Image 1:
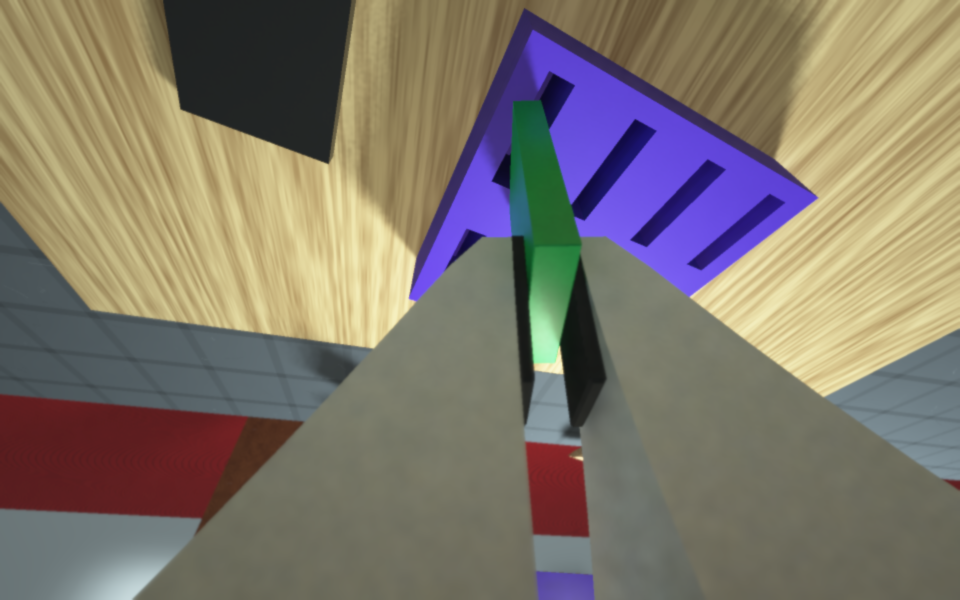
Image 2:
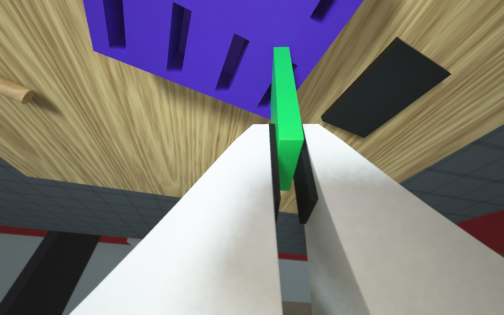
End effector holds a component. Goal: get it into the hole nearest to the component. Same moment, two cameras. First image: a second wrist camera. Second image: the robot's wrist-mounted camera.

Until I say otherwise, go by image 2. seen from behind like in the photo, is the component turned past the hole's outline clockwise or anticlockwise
anticlockwise

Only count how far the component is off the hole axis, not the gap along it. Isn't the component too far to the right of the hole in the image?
Yes

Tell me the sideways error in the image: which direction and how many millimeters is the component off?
Right, 1.9 mm

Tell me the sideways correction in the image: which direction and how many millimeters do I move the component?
Left, 1.9 mm

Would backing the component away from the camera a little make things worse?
No

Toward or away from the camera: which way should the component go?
Away from the camera

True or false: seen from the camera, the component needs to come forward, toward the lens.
False
